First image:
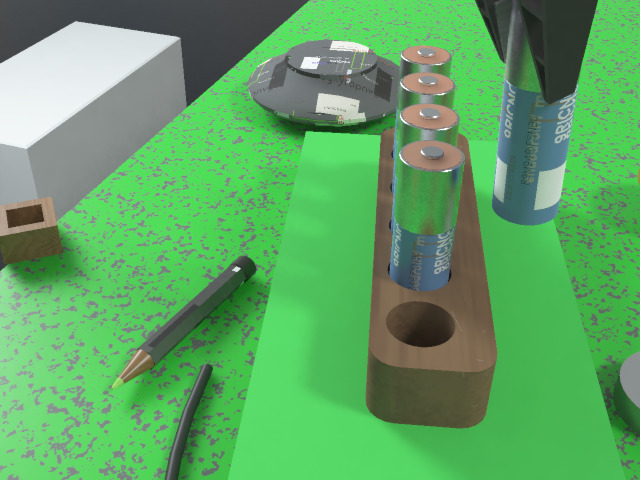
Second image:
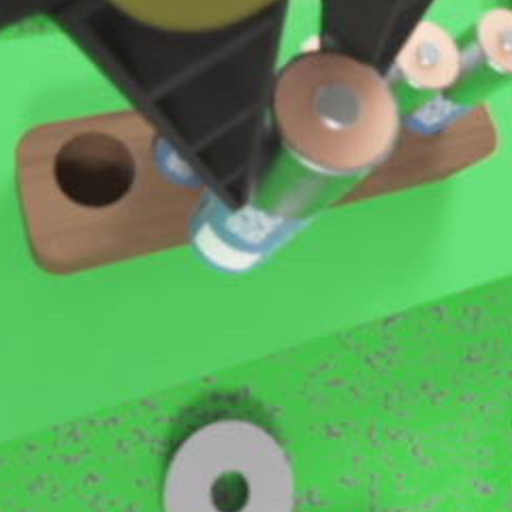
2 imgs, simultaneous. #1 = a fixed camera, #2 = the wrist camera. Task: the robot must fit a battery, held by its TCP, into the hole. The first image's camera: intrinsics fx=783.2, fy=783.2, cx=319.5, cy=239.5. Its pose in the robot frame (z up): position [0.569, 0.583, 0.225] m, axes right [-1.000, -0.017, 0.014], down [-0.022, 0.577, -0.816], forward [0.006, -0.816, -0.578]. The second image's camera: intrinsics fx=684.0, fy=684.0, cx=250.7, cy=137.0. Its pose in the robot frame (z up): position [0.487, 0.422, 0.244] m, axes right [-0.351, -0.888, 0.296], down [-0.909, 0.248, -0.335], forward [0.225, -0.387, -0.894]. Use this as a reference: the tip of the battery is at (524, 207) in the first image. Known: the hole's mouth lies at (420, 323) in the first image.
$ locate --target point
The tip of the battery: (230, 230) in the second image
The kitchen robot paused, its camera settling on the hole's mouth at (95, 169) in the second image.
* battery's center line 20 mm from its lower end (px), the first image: (531, 153)
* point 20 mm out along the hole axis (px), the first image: (426, 275)
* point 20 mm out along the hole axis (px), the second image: (102, 146)
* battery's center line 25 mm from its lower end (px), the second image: (257, 199)
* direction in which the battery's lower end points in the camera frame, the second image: [-0.25, 0.38, 0.89]
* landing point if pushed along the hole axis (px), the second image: (199, 255)
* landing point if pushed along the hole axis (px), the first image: (509, 286)
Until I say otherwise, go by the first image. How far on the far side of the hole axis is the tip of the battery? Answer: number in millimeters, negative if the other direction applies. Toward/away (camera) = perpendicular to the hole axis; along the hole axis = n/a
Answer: 27.2
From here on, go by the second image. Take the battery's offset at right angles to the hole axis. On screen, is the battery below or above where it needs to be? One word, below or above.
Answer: below
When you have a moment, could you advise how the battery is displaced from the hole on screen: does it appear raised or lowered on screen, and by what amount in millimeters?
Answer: Lowered, 22.8 mm
